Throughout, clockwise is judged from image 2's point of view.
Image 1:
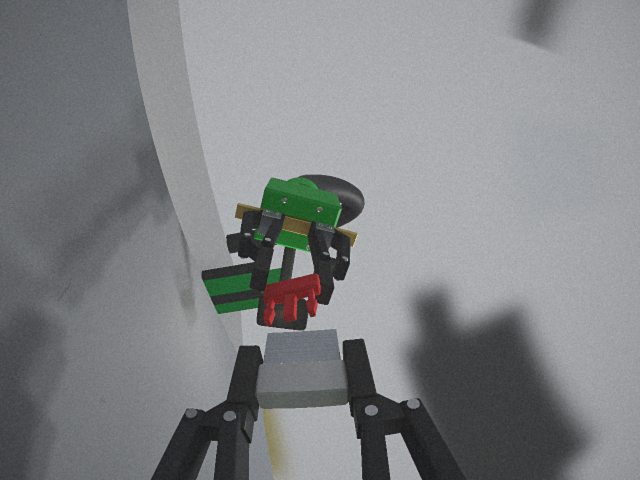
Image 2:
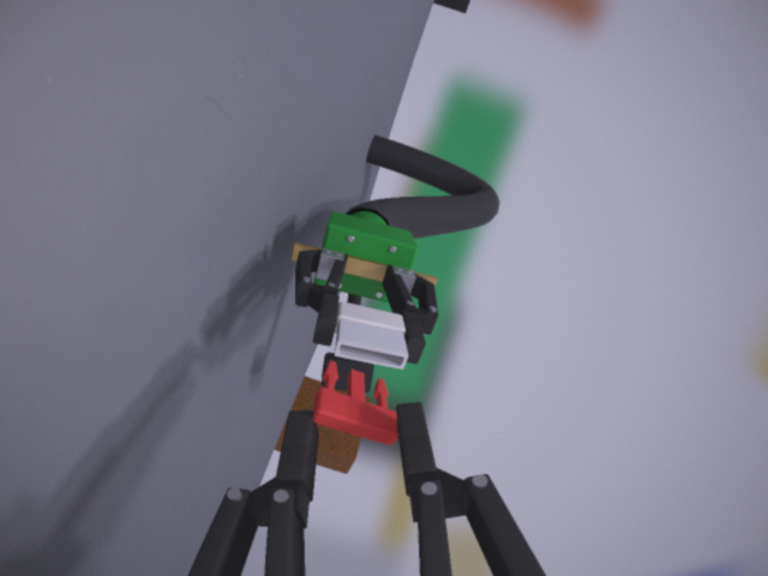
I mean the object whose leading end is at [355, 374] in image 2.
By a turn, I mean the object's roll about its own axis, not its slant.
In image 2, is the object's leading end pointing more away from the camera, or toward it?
away
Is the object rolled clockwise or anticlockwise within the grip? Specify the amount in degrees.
clockwise, 30.4 degrees
